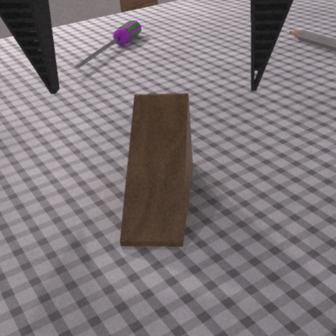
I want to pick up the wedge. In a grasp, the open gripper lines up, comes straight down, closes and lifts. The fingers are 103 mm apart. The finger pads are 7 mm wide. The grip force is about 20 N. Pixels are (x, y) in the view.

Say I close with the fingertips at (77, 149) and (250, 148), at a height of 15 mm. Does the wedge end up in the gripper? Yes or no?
Yes
